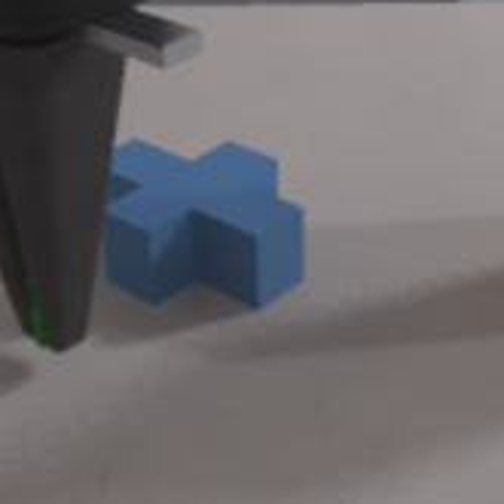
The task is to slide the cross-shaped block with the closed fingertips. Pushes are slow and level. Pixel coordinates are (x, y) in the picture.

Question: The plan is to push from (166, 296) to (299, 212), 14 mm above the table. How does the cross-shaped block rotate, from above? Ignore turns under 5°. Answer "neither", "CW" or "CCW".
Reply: CCW
